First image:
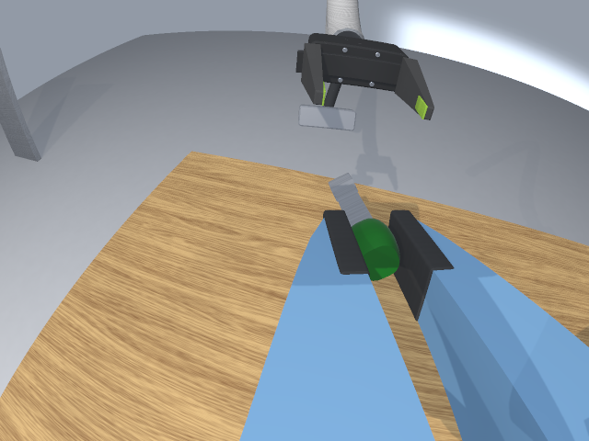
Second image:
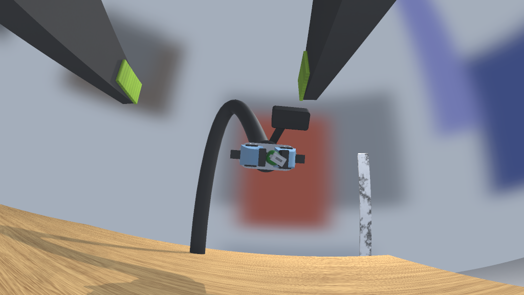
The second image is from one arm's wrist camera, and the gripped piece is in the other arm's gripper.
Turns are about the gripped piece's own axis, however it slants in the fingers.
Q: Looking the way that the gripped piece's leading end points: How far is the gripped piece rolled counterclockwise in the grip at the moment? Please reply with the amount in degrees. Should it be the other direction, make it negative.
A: 28
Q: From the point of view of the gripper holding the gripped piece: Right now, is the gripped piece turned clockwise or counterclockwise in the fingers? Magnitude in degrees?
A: counterclockwise, 28°
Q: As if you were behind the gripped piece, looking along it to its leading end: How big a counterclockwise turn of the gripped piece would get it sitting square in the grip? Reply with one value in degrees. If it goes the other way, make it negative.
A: -28
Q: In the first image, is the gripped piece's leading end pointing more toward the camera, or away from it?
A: away
